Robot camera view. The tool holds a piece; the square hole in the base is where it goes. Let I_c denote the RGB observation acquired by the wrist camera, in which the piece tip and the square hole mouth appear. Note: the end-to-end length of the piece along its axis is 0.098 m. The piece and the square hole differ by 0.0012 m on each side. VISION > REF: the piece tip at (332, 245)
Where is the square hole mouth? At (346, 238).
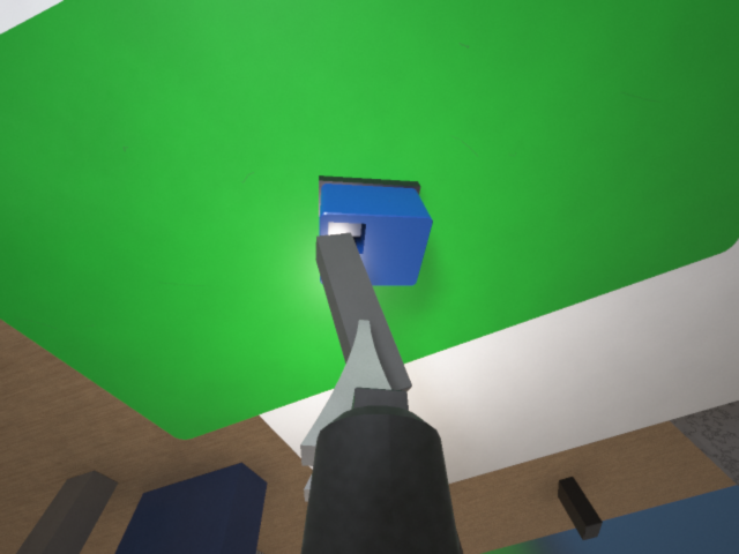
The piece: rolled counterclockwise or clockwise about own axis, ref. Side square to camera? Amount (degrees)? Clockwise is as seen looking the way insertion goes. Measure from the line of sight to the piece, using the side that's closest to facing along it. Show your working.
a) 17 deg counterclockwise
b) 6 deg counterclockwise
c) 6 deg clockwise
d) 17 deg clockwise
Across its leading end, its midline runs from (316, 247) to (347, 243)
Square to the camera, that would run from (317, 250) to (347, 240)
So it's rolled about 17° clockwise
=> d
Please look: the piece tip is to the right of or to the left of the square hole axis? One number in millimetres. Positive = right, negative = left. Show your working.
Leading end at (332, 245), square hole at (346, 238)
Gap along the axis ≈ 8.3 mm
Pushed straight in, it lands at (332, 238)
Its miss has a component of 14.4 px left
Scale that way ≈ 1.51 px/mm
Offset = 14.4 / 1.51 = 9.5 mm
=> -9.5
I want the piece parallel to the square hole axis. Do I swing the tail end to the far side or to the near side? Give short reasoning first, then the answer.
If it were straight, the piece would be seen about 34° from end-on
It's seen about 49° from end-on
Its tail end leans 49 - 34 = 15° to the far side, so its leading end points to the near side
=> near side
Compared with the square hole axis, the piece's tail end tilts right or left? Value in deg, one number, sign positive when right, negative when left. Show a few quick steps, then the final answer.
Leading end at (332, 245)
50 mm back along its center line: (355, 312)
If it were straight, that would be at (333, 301)
The difference has a component of 21.6 px right
At about 1.9 px/mm, that's 21.6 / 1.9 = 11.4 mm
Its tail end leans asin(11.4 / 50) = 13° that way, so its leading end points left
=> 13
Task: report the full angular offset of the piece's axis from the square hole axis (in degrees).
20
